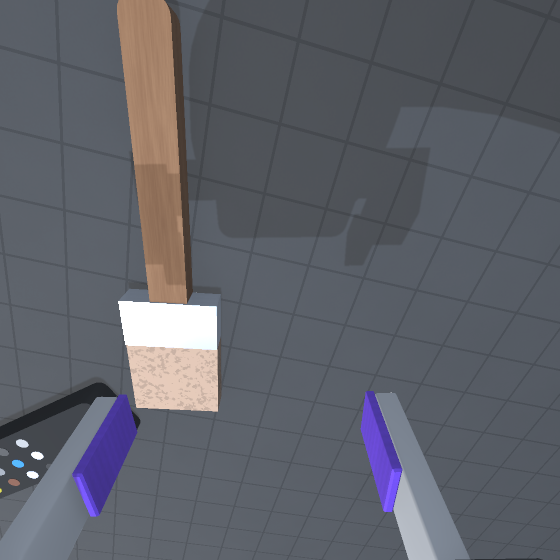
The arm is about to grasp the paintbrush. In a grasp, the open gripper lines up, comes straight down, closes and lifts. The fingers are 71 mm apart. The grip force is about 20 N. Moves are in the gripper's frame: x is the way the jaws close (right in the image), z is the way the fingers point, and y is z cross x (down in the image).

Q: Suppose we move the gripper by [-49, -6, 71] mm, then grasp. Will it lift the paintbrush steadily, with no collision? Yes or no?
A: Yes

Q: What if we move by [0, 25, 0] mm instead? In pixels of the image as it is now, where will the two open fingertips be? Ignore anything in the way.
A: [147, 466] and [355, 463]

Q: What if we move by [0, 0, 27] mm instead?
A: [161, 357] and [346, 355]

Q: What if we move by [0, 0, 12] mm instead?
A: [147, 385] and [354, 382]

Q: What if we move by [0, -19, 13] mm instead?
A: [135, 337] and [357, 334]

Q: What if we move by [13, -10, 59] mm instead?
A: [209, 294] and [363, 292]

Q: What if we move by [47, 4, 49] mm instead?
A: [281, 331] and [437, 329]

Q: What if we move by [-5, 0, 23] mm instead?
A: [144, 363] and [334, 361]
